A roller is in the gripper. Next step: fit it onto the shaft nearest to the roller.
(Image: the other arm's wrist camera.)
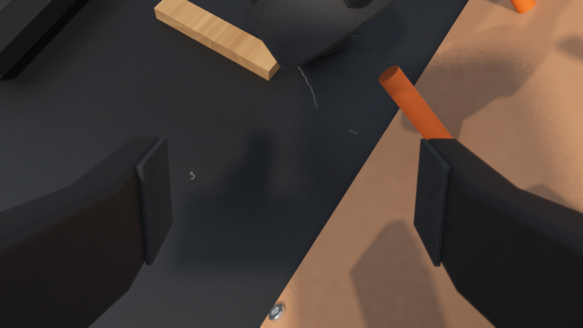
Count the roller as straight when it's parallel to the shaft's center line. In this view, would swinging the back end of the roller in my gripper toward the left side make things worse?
No
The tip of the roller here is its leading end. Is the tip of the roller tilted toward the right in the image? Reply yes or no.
no
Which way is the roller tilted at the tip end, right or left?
Left
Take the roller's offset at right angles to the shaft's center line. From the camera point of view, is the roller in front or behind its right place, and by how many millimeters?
Behind, 2.8 mm
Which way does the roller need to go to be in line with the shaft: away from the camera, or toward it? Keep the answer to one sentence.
It needs to go toward the camera.
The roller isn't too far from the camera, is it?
Yes, it is.
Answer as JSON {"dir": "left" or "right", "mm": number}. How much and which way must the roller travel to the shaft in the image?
{"dir": "right", "mm": 0.8}
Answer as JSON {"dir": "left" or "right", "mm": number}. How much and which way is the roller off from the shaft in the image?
{"dir": "left", "mm": 0.8}
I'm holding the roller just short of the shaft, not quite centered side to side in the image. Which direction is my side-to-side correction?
Rightward.
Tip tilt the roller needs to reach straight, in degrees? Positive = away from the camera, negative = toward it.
+9°
